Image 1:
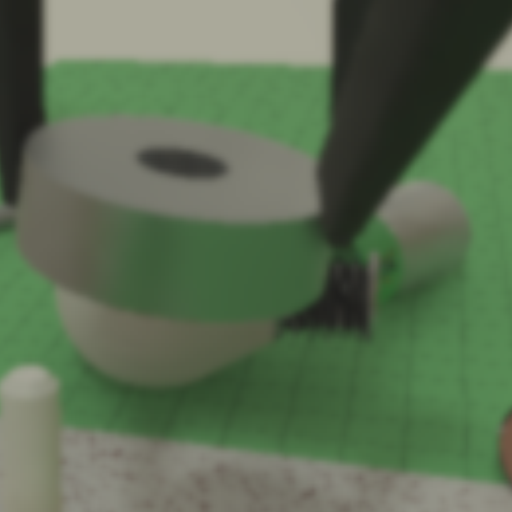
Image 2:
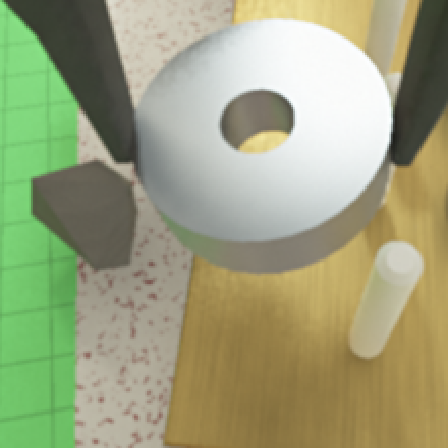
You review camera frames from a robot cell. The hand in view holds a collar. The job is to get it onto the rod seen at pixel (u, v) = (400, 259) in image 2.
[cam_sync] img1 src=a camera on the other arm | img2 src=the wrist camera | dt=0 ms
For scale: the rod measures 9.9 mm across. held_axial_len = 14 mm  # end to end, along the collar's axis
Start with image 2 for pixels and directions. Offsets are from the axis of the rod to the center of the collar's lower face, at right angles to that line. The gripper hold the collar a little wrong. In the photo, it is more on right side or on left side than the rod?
Left side
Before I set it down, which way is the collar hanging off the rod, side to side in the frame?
Left
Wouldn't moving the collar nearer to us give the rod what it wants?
Yes
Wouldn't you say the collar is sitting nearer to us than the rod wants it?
No
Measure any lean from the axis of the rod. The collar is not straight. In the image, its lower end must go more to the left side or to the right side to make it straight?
left
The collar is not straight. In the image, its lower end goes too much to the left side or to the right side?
right
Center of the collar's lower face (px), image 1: (168, 255)
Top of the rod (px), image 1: (28, 373)
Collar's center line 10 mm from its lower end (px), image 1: (178, 189)
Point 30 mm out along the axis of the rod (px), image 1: (23, 195)
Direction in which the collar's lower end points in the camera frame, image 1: [-0.11, 0.94, 0.33]
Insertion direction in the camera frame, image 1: [0.03, 0.96, 0.27]
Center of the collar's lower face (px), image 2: (270, 161)
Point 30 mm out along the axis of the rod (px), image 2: (428, 194)
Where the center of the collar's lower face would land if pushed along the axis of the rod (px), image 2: (269, 222)
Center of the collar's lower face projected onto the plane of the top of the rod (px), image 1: (167, 426)
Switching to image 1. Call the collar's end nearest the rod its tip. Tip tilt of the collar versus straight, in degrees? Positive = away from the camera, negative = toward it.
+4°
